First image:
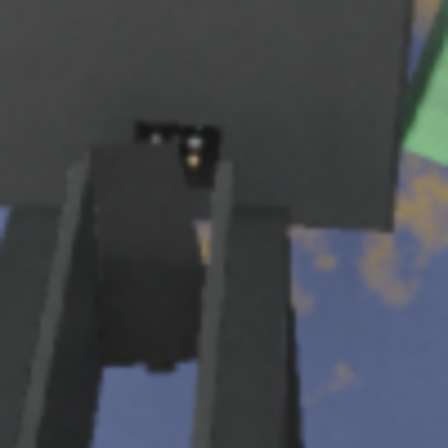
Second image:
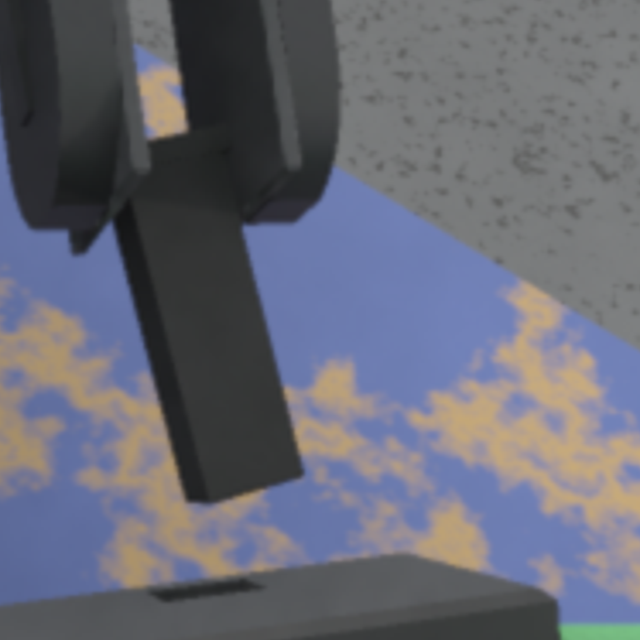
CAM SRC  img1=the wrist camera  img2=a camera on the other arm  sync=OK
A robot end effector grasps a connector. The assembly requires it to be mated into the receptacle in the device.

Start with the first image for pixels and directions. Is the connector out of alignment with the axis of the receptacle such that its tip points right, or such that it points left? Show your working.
Tip at (133, 172)
20 mm back along its center line: (151, 274)
If it were straight, that would be at (114, 265)
The difference has a component of 38.0 px right
At about 11.66 px/mm, that's 38.0 / 11.66 = 3.3 mm
Its tail end leans asin(3.3 / 20) = 9° that way, so its tip points left
So: Left

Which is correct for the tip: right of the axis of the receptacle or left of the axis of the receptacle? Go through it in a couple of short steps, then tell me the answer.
Tip at (133, 172), receptacle at (176, 155)
Gap along the axis ≈ 7.9 mm
Pushed straight in, it lands at (139, 140)
Its miss has a component of 38.6 px left
Scale that way ≈ 10.03 px/mm
Offset = 38.6 / 10.03 = 3.8 mm
So: Left

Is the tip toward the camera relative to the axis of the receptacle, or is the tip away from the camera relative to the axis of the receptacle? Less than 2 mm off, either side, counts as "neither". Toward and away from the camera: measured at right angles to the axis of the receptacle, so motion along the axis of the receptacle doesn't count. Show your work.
The first image: tip at (133, 172), receptacle at (176, 155)
The second image: tip at (245, 491), receptacle at (205, 590)
Let g be the gap along the axis, d the offset away from the first image's camera, and s the offset to the right in the first image
s ≈ -3.8 mm
In the first image it looks 2.2 mm out along the axis: 0.4 g + 0.92 d + 0.02 s = 2.2
In the second image it looks 7.8 mm out along the axis: 0.99 g + 0.15 d - 0.02 s = 7.8
Solving: g = 8.0 mm, d = -1.0 mm
So: neither

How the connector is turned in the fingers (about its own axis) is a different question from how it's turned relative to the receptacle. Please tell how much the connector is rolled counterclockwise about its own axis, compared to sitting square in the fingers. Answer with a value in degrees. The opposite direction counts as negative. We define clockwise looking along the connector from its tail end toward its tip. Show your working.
Across its tip, its midline runs from (89, 175) to (177, 169)
Square in the fingers, that would run from (89, 175) to (177, 168)
So it's rolled about 0°
So: 0

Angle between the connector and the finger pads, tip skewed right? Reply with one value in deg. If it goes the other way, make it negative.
-10
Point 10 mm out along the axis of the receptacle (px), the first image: (169, 196)
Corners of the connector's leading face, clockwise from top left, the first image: (87, 144), (176, 138), (178, 199), (91, 205)
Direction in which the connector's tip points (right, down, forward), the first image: [-0.18, -0.39, 0.90]
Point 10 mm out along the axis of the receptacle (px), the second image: (195, 470)
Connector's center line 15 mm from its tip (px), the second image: (198, 313)
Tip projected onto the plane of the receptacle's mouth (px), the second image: (253, 586)

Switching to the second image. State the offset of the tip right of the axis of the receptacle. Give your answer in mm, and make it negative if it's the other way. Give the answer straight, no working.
3.9

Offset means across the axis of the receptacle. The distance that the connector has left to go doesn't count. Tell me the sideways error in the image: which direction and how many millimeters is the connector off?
Right, 3.9 mm
